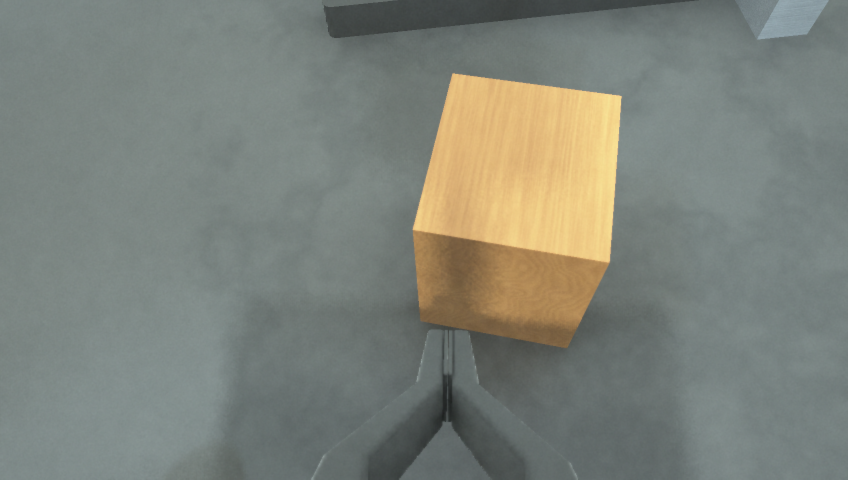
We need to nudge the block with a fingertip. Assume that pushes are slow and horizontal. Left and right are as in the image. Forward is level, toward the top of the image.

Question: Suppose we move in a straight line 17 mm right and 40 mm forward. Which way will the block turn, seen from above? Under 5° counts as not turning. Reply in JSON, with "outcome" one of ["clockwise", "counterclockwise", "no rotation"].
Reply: {"outcome": "no rotation"}
